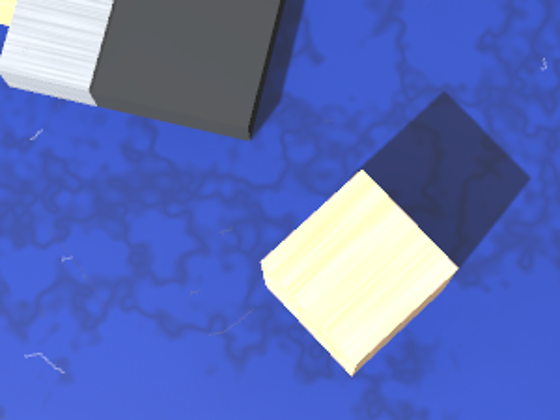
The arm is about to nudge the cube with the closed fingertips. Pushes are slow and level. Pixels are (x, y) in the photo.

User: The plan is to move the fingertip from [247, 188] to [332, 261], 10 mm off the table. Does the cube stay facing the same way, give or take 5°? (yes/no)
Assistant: yes
